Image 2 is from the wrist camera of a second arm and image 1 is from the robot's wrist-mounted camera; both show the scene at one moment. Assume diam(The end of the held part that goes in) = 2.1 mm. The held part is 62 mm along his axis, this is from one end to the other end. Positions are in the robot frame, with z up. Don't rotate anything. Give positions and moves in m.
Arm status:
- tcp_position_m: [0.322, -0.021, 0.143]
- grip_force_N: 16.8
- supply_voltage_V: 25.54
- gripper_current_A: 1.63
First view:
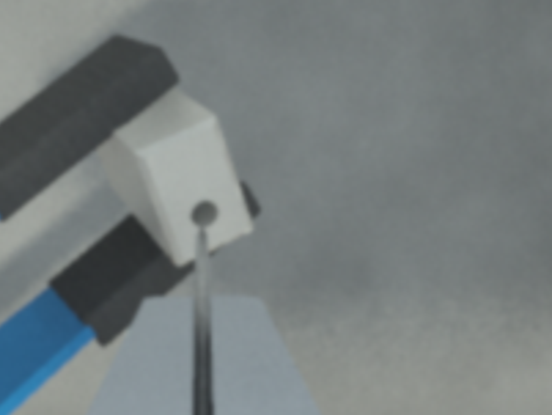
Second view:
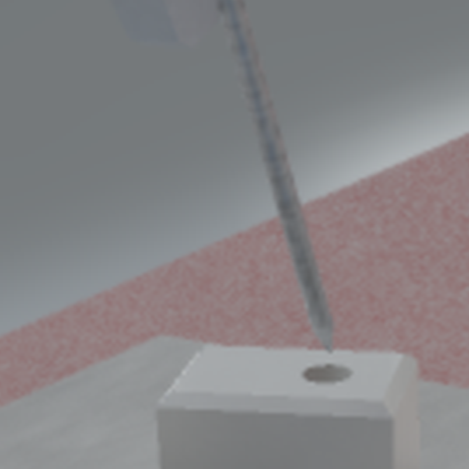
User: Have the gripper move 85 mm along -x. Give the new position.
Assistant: [0.237, -0.021, 0.143]
